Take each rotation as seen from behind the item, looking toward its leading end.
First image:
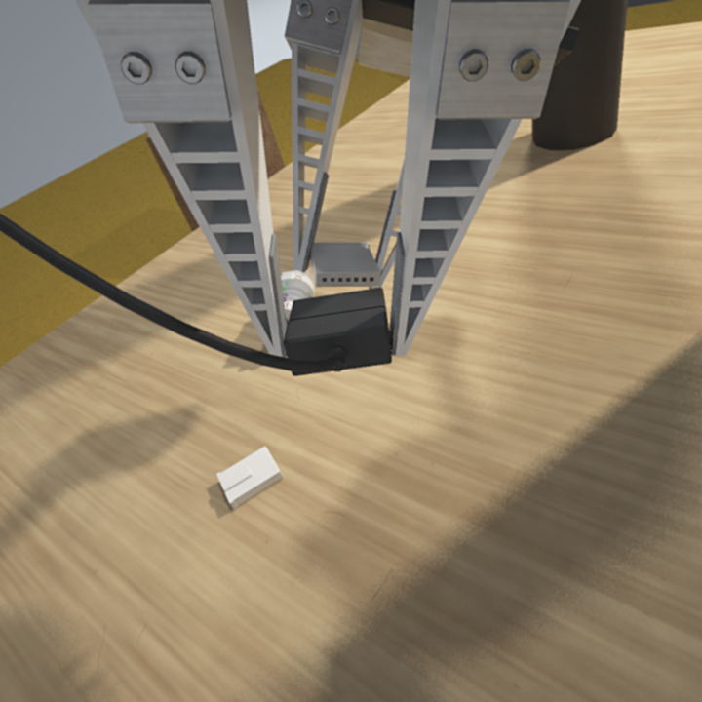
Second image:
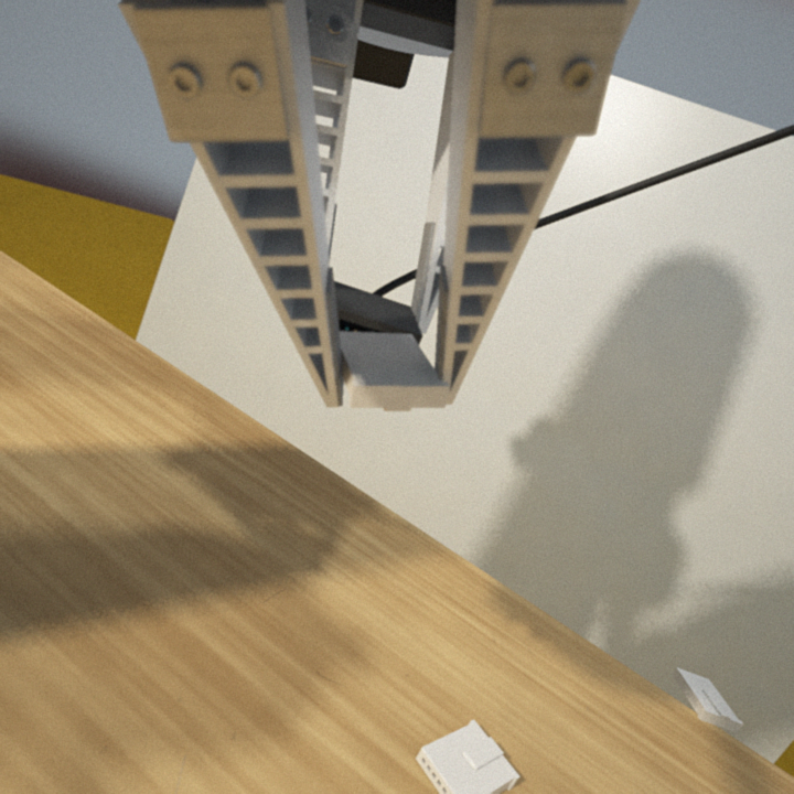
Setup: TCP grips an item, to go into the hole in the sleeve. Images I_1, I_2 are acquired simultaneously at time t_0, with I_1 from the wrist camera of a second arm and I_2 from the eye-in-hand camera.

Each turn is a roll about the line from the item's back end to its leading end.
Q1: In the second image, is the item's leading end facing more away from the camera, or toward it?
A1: Away
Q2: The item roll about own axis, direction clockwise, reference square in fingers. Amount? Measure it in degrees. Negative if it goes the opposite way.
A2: 10
